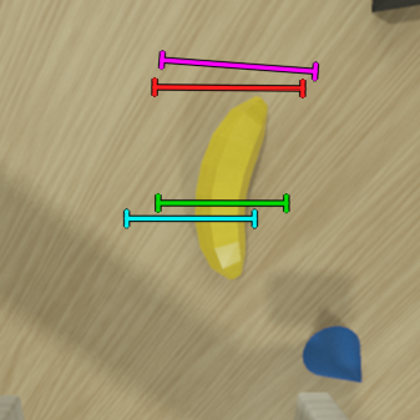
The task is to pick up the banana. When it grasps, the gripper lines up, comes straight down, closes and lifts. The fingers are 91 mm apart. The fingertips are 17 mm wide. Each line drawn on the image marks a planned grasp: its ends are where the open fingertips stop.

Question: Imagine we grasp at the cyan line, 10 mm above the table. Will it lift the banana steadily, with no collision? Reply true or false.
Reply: true
